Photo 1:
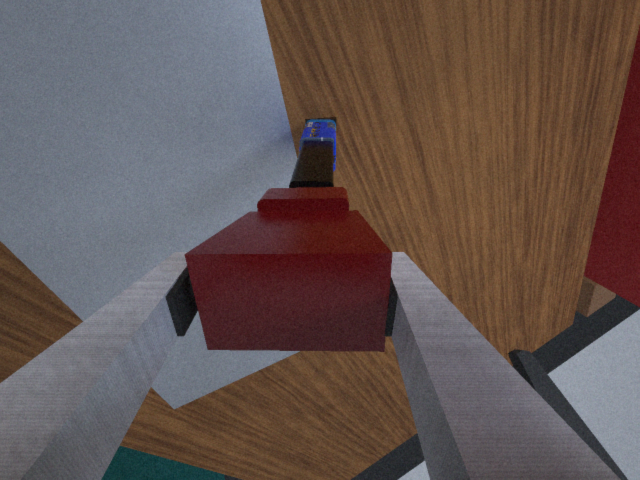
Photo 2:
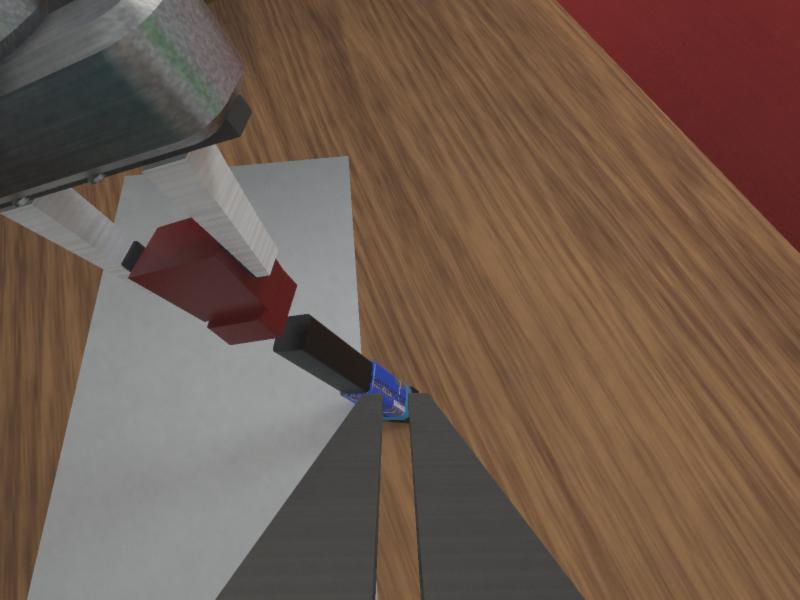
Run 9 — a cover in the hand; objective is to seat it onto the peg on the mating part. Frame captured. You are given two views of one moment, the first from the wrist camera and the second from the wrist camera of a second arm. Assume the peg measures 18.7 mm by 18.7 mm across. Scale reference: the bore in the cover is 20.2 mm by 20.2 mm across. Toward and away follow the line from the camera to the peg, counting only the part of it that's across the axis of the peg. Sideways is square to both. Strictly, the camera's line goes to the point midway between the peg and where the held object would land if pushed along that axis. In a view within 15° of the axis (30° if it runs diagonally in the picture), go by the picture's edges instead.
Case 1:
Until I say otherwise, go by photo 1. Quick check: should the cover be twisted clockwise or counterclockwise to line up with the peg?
clockwise

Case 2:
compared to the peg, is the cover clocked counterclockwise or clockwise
counterclockwise

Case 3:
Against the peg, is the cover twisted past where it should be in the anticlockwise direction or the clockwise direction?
anticlockwise

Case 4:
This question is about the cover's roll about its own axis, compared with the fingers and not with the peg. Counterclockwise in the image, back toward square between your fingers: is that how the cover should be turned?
No

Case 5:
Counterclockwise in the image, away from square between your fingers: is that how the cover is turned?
Yes

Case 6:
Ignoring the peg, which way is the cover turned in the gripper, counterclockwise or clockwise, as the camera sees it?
It's turned counterclockwise in the gripper.

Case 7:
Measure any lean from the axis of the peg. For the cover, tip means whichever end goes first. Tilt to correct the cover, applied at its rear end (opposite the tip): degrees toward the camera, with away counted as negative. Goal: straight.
-8.1°

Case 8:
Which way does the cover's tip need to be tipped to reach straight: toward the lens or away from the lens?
Toward the lens, by 8.1°.
